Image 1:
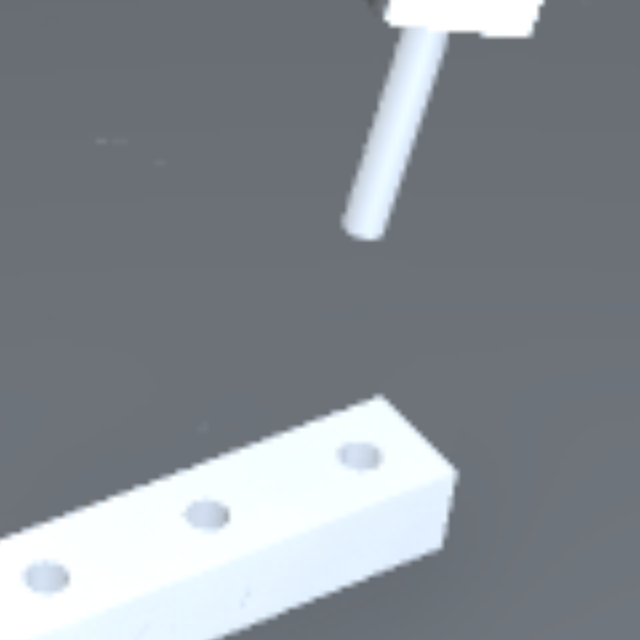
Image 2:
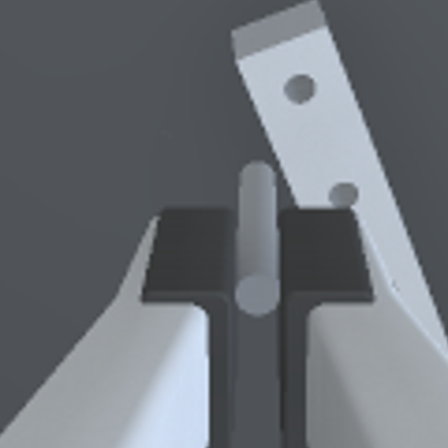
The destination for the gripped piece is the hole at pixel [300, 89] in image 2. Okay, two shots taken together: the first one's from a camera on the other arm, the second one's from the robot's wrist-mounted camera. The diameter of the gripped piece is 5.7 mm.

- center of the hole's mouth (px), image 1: (360, 456)
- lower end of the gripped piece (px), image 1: (362, 227)
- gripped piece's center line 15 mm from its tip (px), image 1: (394, 130)
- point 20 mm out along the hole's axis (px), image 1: (376, 347)
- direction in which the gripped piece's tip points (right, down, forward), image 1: [-0.16, 0.76, 0.63]
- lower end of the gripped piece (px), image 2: (257, 178)
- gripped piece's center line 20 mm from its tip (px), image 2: (257, 221)
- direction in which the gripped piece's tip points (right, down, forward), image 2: [0.00, -0.22, 0.98]
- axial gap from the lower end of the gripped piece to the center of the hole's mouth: 32.4 mm
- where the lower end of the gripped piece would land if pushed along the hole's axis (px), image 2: (244, 94)
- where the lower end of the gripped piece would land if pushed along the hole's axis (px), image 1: (337, 407)
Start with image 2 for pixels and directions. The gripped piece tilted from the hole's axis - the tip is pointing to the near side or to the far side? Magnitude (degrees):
11° to the far side
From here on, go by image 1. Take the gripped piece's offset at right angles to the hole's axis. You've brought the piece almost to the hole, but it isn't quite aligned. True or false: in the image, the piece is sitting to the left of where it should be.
True
